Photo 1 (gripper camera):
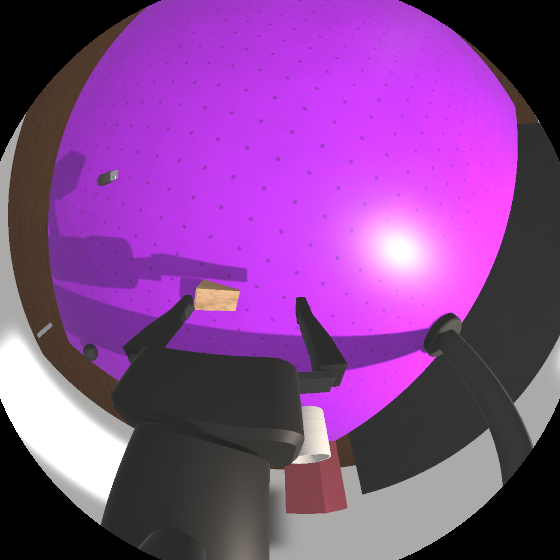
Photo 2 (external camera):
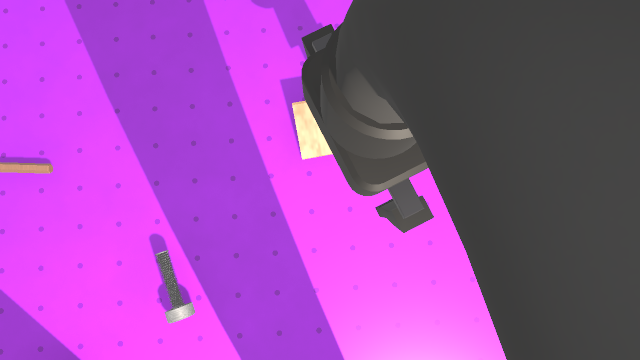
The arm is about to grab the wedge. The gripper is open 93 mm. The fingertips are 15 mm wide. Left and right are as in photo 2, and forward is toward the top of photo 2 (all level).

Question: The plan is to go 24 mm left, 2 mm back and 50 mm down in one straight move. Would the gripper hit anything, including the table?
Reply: Yes
